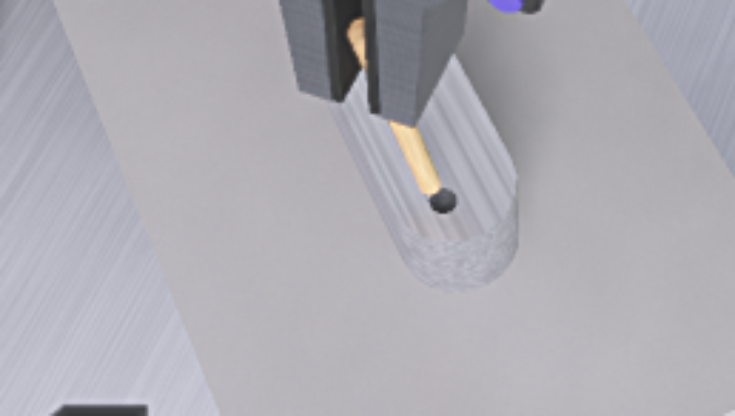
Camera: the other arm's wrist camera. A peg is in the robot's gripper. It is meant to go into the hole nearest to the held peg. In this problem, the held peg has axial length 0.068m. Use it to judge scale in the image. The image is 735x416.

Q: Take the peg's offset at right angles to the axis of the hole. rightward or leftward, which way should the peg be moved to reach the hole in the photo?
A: rightward

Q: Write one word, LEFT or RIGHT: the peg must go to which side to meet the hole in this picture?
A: RIGHT

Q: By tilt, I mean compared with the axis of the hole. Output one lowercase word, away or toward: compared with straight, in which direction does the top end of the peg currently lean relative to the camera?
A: toward

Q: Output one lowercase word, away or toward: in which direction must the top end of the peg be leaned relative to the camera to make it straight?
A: away

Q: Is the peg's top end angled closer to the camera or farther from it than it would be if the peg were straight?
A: It's angled closer to the camera.

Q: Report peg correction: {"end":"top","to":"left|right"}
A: {"end":"top","to":"right"}
